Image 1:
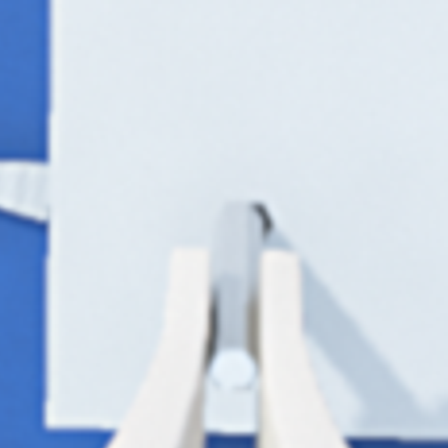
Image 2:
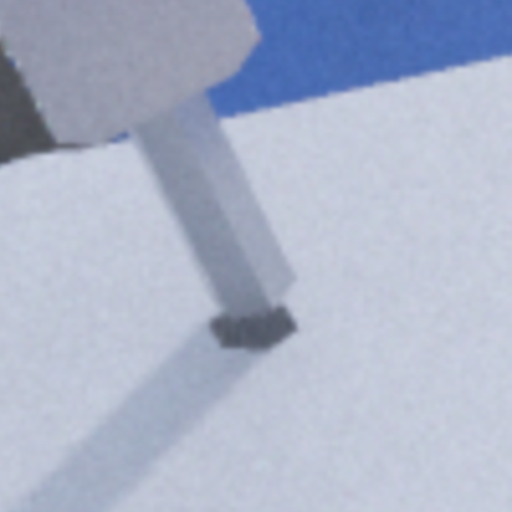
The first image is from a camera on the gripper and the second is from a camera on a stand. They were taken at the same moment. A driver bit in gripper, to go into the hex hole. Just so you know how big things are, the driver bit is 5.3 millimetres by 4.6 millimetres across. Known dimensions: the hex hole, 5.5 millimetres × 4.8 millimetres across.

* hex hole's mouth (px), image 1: (250, 224)
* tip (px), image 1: (237, 218)
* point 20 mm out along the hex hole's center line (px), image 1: (250, 249)
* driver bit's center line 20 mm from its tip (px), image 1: (235, 306)
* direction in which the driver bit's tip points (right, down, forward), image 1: [0.01, -0.47, 0.88]
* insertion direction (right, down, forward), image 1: [0.01, -0.16, 0.99]
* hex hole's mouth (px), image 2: (253, 326)
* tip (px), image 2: (256, 293)
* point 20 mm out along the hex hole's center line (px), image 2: (233, 31)
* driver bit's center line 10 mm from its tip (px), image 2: (194, 168)
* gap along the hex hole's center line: 1.2 mm
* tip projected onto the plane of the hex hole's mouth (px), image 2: (257, 311)
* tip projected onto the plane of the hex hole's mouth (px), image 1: (237, 217)
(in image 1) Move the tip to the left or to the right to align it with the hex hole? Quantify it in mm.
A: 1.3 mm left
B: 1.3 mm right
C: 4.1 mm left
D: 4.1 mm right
B
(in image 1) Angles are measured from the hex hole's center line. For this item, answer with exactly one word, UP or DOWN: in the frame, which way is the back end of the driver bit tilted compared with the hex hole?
DOWN
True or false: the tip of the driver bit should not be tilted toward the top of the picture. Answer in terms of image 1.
True
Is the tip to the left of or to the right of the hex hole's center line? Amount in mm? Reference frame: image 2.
0.3 mm right
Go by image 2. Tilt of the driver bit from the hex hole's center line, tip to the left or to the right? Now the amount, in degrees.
17.8° right
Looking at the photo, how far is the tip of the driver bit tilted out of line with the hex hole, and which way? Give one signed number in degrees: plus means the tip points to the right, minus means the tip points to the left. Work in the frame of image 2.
17.8°
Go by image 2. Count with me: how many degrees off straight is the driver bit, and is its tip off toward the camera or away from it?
5.6 degrees, away from the camera.
